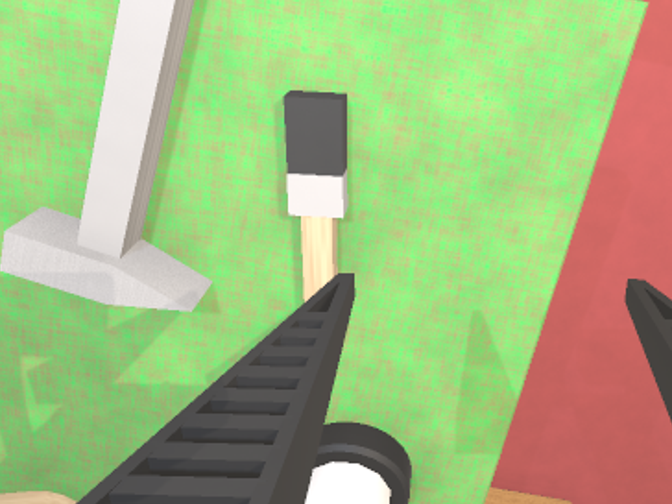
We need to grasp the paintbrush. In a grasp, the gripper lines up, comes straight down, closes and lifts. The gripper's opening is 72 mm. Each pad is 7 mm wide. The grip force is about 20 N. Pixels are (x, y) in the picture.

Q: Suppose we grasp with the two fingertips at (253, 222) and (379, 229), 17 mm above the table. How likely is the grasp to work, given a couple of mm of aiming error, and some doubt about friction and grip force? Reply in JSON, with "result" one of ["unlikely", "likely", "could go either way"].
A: {"result": "unlikely"}
